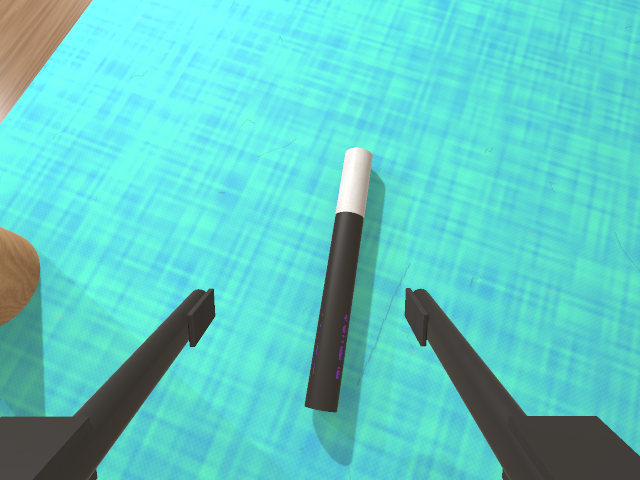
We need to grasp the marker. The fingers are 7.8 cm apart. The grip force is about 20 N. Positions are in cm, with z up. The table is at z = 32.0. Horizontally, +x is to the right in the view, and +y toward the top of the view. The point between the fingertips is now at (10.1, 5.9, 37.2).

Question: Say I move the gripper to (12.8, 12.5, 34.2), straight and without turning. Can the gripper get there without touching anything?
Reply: Yes

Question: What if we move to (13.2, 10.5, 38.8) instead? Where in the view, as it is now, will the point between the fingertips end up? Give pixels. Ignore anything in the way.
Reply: (385, 182)

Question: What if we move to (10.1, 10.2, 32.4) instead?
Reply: (312, 238)
